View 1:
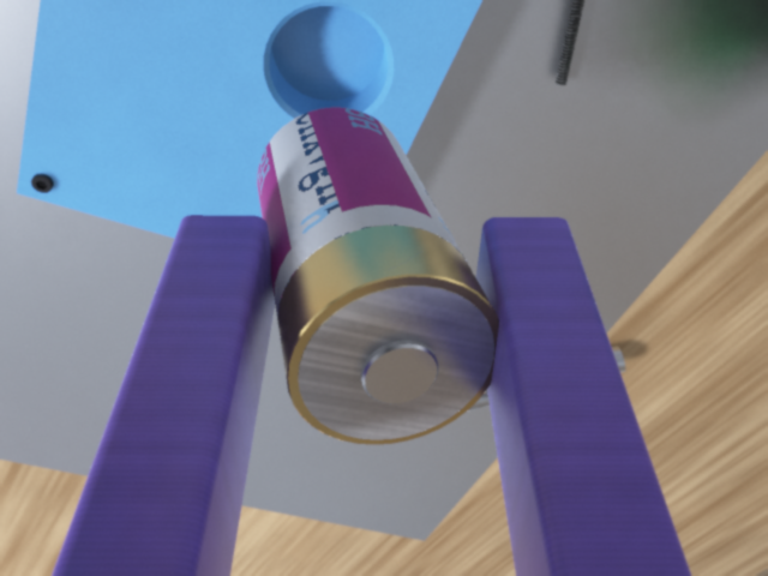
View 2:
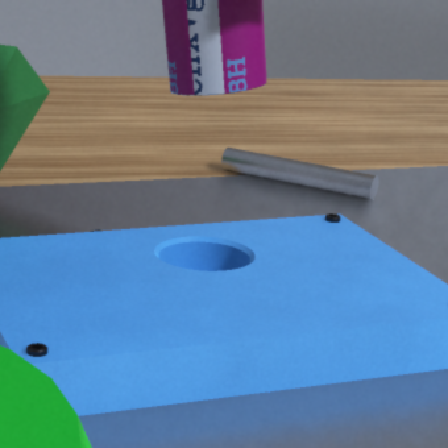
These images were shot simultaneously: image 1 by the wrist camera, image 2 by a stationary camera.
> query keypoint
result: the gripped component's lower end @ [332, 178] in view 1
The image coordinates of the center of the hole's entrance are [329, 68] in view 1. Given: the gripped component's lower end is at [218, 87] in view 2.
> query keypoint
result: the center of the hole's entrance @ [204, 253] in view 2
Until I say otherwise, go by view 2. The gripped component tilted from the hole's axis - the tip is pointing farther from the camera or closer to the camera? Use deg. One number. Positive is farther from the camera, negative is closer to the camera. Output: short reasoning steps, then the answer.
If it were straight, the gripped component would be seen about 79° from end-on
It's seen about 82° from end-on
Its rear end leans 82 - 79 = 3° farther from the camera, so its tip points closer to the camera
So: -3
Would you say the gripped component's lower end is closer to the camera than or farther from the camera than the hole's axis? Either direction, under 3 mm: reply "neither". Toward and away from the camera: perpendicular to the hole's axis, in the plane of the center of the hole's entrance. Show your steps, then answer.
View 2: tip at [218, 87], hole at [204, 253]
View 1: tip at [332, 178], hole at [329, 68]
Let g be the gap along the axis, d the offset away from view 2's camera, and s the offset to the right in view 2
s ≈ 0.8 mm
In view 2 it looks 43.6 mm out along the axis: 0.94 g + 0.33 d = 43.6
In view 1 it looks 0.1 mm across the axis (right is positive): 0.7 d - 0.71 s = 0.1
Solving: g = 46.0 mm, d = 1.0 mm
So: neither
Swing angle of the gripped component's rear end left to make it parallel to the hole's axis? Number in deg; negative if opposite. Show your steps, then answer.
Tip at [218, 87]
20 mm back along its center line: [212, 6]
If it were straight, that would be at [223, 7]
The difference has a component of 11.4 px left
At about 3.86 px/mm, that's 11.4 / 3.86 = 3.0 mm
Its rear end leans asin(3.0 / 20) = 9° that way, so its tip points right
So: -9
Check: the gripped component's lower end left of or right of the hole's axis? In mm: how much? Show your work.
Tip at [218, 87], hole at [204, 253]
Gap along the axis ≈ 45.9 mm
Pushed straight in, it lands at [207, 252]
Its miss has a component of 2.9 px right
Scale that way ≈ 3.47 px/mm
Offset = 2.9 / 3.47 = 0.8 mm
So: 0.8 mm right
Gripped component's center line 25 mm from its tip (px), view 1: [359, 255]
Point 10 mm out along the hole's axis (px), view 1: [329, 87]
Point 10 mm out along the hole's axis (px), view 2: [207, 219]
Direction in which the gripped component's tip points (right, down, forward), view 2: [0.09, 0.88, 0.46]
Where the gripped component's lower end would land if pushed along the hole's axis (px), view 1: [329, 74]
